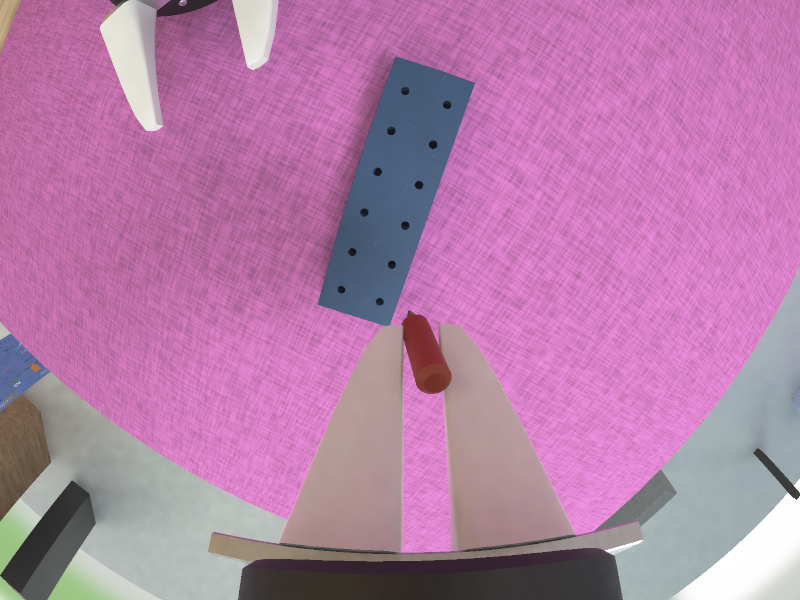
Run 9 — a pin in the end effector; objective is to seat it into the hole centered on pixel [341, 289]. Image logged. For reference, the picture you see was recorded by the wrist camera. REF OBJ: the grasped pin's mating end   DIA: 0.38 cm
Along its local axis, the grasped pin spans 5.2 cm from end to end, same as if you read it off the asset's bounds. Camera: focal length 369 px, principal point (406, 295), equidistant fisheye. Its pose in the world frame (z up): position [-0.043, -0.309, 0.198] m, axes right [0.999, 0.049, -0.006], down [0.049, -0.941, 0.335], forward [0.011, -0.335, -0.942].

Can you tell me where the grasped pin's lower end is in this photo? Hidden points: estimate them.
(409, 310)

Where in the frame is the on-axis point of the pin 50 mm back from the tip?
(433, 378)

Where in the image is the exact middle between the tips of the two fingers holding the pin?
(420, 329)

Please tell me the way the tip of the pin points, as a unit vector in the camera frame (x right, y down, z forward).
[-0.13, -0.35, 0.93]

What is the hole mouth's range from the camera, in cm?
19.2 cm

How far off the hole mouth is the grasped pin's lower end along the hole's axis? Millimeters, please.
39.7 mm

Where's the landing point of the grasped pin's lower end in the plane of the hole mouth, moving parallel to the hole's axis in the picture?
(409, 281)

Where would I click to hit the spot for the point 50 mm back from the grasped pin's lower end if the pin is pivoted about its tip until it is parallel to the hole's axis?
(409, 376)

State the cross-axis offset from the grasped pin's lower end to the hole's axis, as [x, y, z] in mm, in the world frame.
[-34.8, -6.2, 0.0]

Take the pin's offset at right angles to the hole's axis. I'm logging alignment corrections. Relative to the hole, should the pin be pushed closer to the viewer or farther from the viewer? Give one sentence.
It should be pushed farther from the viewer.

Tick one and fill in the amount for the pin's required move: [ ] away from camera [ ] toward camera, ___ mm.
Away from camera, 14.2 mm

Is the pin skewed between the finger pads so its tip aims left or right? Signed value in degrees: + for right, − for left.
-8

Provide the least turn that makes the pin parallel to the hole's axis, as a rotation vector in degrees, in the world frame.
[-1, -8, 0]

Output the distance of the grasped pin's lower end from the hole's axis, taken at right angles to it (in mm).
35.4 mm
